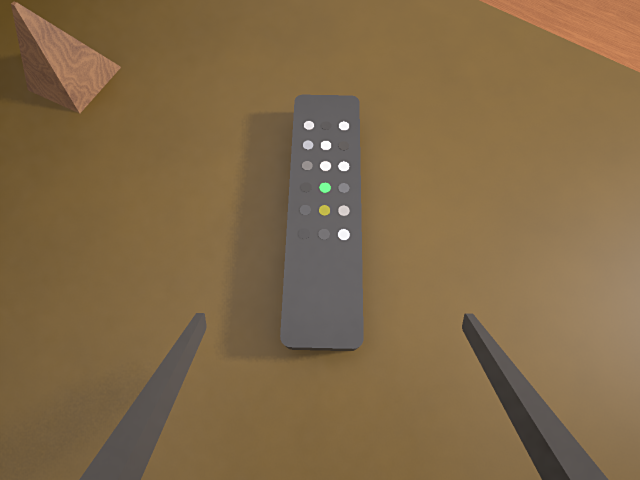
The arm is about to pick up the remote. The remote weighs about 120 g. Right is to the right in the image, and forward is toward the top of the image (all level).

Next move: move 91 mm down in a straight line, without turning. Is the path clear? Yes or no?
No
